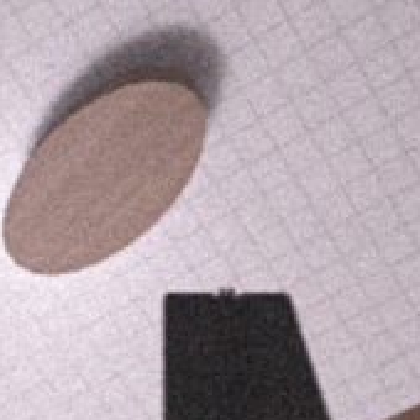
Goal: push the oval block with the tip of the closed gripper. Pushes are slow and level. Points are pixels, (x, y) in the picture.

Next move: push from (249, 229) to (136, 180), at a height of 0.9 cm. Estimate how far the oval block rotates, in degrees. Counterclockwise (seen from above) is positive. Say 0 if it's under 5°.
0

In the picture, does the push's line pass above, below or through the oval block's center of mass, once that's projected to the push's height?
Through it

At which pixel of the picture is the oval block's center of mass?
(103, 171)

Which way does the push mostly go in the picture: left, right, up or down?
left
